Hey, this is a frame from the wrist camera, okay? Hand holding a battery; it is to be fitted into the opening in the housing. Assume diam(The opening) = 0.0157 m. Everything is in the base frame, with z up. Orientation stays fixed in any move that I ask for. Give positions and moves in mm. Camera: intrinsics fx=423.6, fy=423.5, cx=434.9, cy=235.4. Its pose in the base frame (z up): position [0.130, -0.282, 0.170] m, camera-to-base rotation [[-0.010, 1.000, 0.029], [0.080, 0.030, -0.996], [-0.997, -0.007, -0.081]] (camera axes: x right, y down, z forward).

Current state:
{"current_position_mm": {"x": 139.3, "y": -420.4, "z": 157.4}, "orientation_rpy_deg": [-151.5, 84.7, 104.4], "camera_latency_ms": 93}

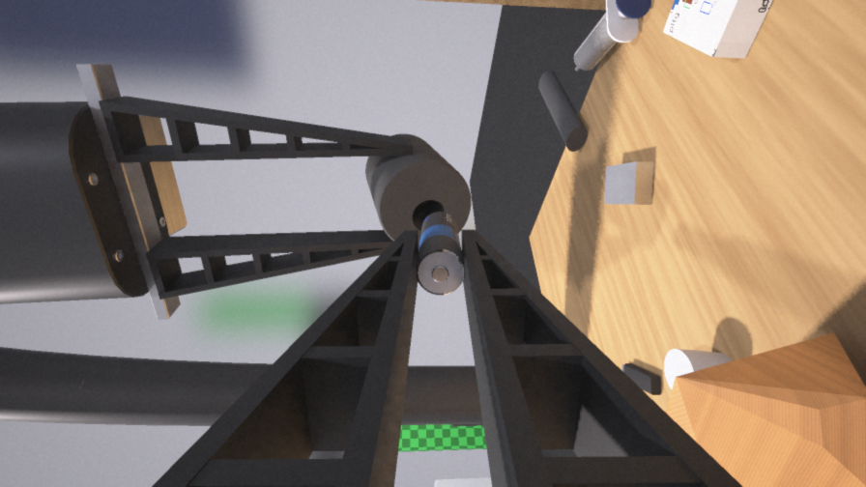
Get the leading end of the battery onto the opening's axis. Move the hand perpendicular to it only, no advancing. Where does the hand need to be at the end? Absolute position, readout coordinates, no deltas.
{"x": 141.3, "y": -421.3, "z": 157.1}
